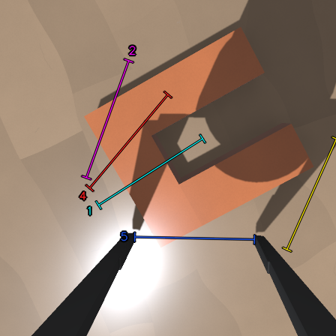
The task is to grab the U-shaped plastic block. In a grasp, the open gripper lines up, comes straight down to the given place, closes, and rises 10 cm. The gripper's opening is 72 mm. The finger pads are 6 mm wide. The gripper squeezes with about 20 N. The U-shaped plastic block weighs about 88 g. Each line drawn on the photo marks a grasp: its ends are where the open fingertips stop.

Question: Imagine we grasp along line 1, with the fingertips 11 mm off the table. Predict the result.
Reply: It's held firmly, and lifts cleanly.
